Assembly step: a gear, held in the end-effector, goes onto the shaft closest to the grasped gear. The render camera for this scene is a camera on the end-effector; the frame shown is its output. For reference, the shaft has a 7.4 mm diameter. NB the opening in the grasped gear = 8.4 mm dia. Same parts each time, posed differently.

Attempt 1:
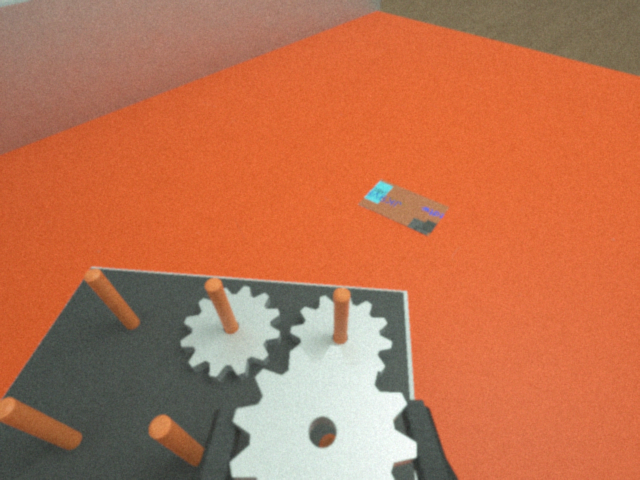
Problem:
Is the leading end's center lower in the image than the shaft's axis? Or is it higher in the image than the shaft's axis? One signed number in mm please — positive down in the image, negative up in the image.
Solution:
+0.3
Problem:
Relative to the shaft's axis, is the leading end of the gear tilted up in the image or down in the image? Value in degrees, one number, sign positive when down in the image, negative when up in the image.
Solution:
0
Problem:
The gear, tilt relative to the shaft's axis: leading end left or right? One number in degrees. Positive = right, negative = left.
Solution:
-1

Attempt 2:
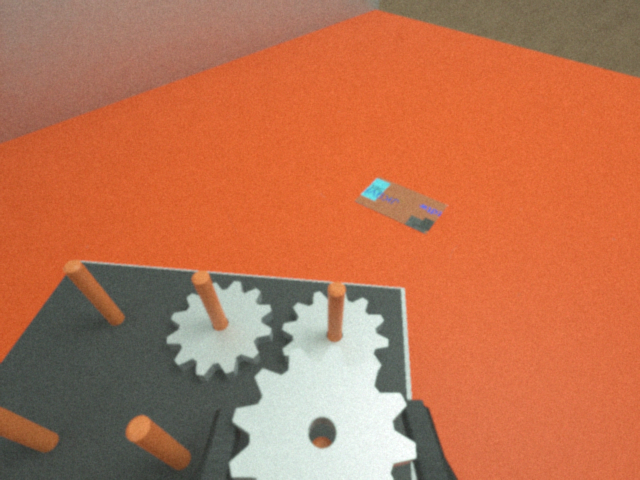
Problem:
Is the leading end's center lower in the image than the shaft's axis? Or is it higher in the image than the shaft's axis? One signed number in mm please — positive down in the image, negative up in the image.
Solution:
-2.6
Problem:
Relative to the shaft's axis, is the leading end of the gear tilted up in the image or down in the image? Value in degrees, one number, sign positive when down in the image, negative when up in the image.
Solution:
-1
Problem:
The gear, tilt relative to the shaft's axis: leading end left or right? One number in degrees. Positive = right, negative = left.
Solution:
-1

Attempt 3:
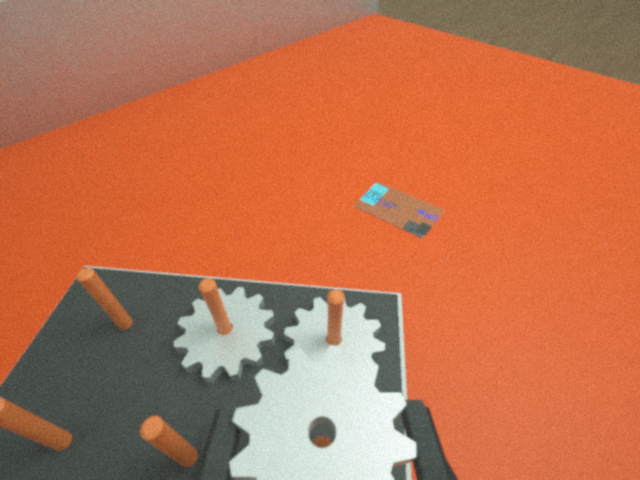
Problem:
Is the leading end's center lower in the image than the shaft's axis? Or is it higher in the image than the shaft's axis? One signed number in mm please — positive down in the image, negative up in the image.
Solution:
-0.1
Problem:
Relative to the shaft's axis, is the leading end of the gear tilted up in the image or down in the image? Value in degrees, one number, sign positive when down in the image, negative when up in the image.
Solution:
0
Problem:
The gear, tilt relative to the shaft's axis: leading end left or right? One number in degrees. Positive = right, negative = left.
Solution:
0

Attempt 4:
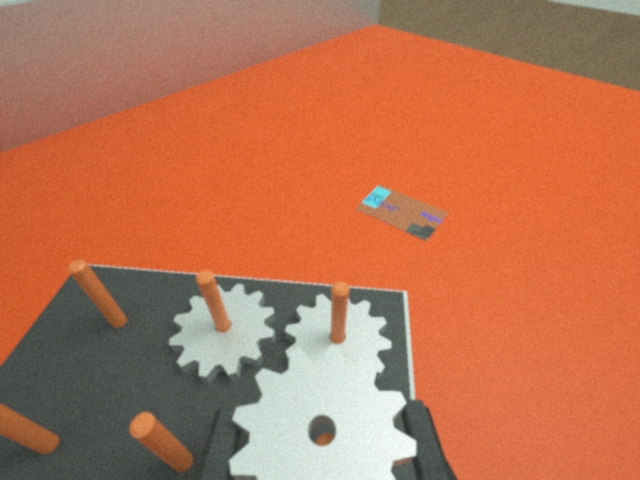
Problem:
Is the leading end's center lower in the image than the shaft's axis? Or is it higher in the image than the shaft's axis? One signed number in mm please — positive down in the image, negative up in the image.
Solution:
-2.0
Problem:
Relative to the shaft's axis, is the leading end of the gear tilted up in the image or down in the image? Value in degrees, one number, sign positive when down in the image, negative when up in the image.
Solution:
0
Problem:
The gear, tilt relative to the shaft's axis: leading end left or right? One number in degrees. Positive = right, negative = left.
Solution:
0

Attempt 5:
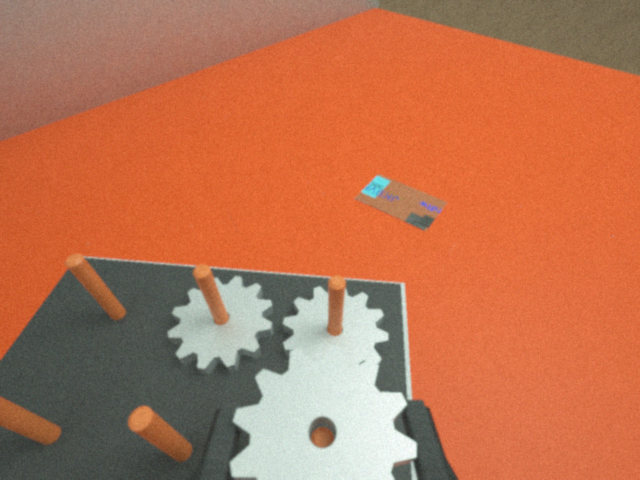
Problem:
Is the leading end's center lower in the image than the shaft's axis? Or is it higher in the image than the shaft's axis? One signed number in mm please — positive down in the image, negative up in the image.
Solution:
0.0
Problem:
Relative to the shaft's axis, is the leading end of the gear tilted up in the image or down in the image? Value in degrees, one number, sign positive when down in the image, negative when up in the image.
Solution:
0
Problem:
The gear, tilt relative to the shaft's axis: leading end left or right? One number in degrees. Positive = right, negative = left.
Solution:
0

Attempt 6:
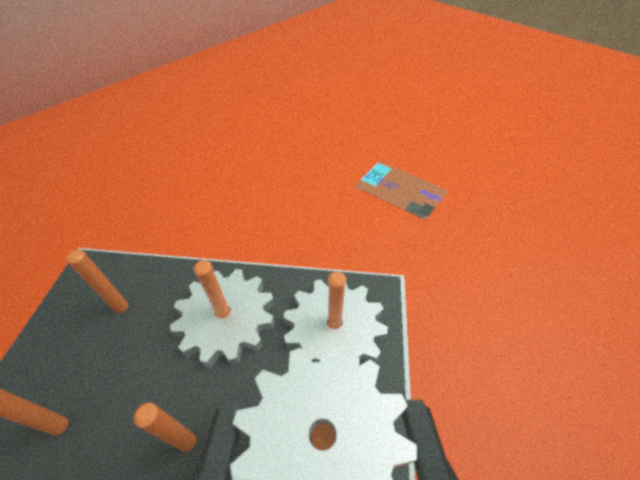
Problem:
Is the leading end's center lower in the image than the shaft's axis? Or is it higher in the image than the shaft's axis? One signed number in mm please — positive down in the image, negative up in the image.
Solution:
+1.7
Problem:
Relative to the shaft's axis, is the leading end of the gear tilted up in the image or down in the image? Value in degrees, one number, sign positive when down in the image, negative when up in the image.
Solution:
0
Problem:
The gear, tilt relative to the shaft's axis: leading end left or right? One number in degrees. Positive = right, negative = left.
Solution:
0

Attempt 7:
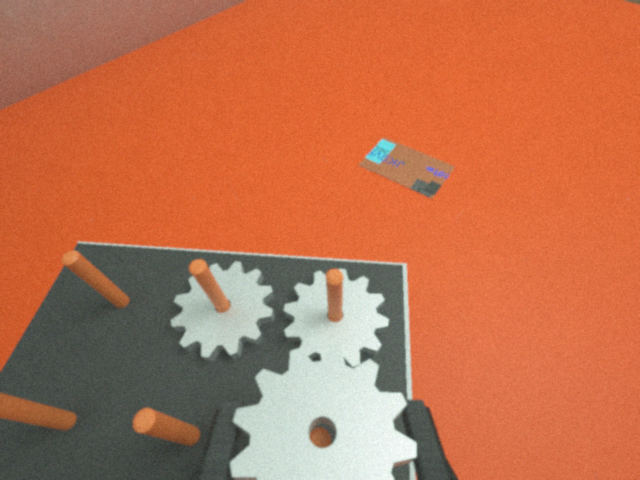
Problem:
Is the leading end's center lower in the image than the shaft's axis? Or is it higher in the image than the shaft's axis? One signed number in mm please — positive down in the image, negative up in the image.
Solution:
0.0
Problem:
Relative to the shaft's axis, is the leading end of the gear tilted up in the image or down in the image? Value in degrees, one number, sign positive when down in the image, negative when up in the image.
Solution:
+7
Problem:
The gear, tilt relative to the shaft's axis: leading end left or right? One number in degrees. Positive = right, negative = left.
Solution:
-2

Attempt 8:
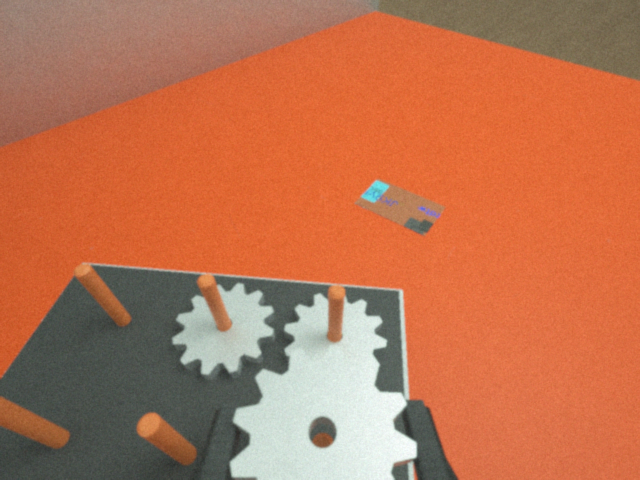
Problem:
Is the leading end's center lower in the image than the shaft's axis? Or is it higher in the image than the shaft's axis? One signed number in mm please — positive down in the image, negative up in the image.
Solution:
0.0
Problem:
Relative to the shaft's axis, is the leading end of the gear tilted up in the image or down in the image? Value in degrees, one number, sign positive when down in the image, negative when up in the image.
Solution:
0
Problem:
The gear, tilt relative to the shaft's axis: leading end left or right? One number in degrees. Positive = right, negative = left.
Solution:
0
